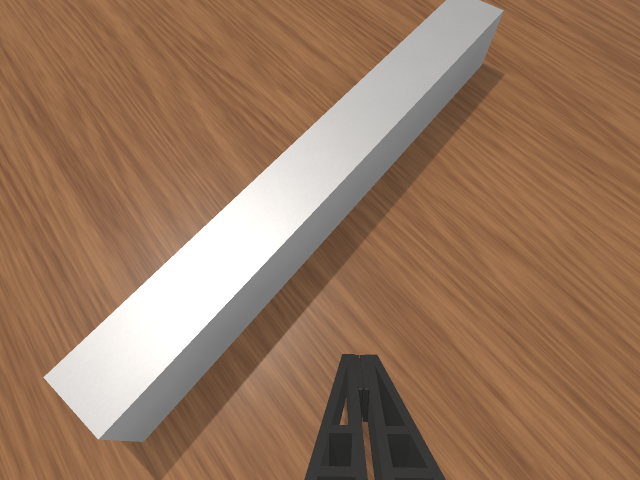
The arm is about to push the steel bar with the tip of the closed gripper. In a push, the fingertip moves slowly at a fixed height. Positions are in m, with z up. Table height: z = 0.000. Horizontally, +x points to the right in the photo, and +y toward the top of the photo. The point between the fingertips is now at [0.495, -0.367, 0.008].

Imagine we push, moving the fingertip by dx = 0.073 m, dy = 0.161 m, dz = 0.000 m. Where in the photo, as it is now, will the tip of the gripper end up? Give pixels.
[496, 23]

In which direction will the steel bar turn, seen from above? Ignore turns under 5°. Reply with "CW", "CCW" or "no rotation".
no rotation

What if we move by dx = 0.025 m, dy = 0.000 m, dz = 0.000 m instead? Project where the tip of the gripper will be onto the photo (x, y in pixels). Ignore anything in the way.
[443, 369]

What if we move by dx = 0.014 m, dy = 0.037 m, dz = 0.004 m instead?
[395, 251]
